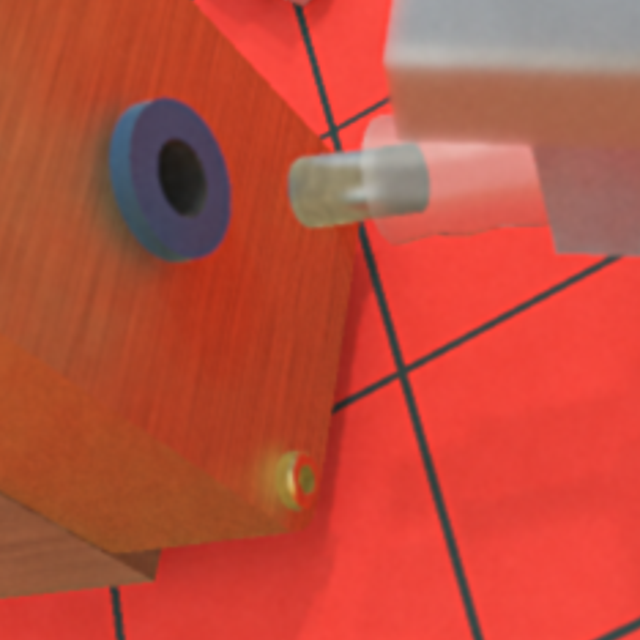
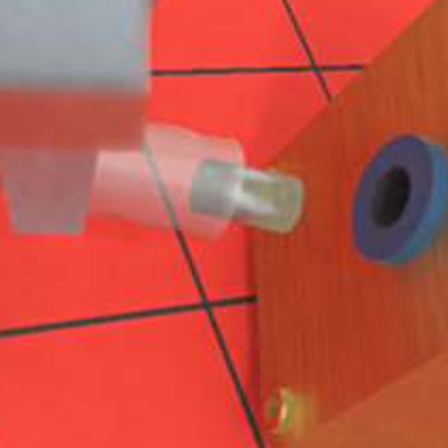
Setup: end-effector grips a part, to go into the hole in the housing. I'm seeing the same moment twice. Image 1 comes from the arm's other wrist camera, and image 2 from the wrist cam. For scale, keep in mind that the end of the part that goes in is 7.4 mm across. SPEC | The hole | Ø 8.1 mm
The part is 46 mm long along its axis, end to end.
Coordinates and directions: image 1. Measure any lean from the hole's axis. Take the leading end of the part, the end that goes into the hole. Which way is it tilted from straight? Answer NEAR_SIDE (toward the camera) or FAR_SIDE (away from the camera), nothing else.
NEAR_SIDE
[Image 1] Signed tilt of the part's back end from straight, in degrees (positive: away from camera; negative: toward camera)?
+4°
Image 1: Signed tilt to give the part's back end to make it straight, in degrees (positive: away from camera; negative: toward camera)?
-4°
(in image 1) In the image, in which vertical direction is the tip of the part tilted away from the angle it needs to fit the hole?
Up
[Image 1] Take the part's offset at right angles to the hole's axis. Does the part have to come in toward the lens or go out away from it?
in
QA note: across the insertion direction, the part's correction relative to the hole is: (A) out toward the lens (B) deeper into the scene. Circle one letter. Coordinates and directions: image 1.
A
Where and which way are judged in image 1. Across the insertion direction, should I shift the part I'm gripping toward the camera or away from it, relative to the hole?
I should shift it toward the camera.
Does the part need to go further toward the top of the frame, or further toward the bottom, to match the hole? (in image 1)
Further toward the top
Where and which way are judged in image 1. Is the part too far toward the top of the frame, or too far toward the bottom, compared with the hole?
Too far toward the bottom
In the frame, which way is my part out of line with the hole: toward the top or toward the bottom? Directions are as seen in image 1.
bottom
